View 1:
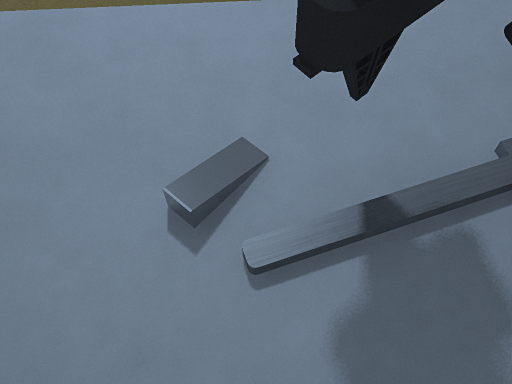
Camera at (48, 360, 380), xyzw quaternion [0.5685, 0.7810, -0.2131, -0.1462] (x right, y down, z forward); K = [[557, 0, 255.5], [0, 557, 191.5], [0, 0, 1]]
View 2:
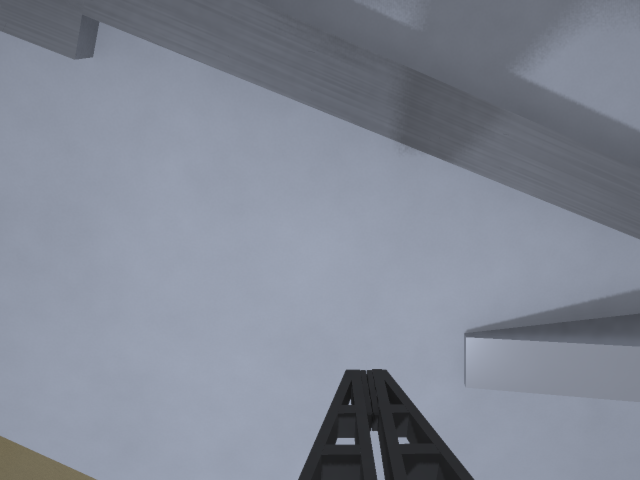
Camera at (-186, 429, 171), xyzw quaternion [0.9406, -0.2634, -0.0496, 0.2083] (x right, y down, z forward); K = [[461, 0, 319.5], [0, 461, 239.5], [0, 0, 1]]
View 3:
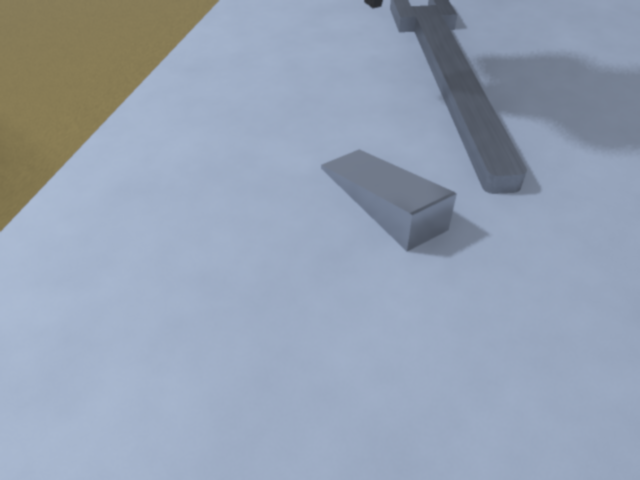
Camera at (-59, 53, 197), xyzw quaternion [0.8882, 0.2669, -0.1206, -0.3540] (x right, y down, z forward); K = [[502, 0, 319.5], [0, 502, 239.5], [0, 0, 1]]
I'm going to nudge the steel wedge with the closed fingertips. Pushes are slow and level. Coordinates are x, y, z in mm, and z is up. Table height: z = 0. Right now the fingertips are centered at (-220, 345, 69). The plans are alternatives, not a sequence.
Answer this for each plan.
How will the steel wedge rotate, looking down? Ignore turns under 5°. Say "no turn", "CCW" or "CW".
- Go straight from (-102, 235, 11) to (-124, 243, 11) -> no turn
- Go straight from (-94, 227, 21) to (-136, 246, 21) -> no turn
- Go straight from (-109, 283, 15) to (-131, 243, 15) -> CW
